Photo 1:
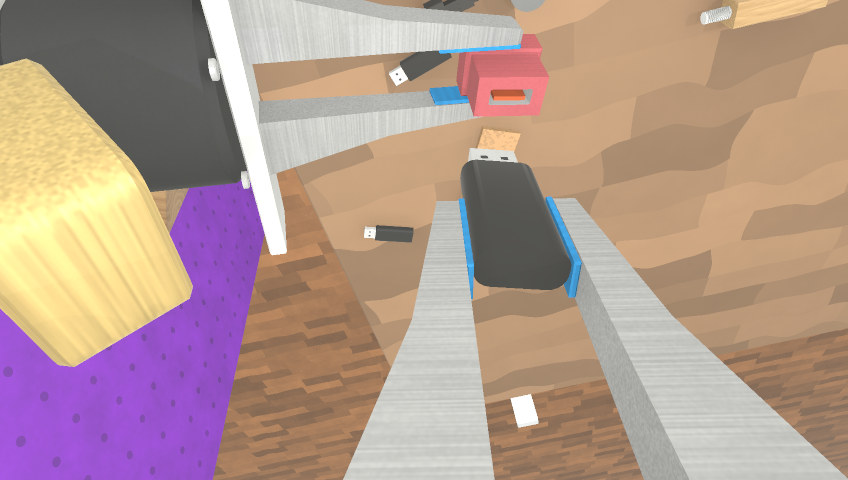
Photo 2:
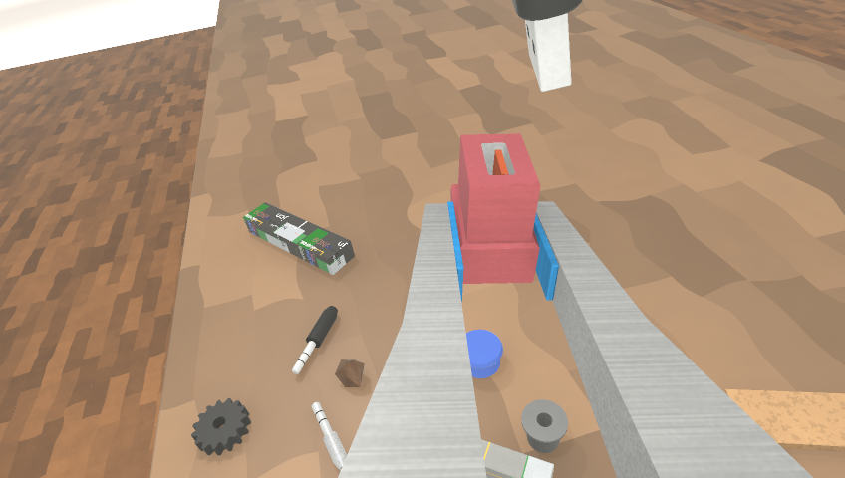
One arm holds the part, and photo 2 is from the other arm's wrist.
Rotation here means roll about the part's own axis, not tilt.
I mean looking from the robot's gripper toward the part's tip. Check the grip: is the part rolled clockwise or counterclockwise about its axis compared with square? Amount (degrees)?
Clockwise, 6 degrees
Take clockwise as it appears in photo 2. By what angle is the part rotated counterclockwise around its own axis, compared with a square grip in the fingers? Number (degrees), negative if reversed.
-6
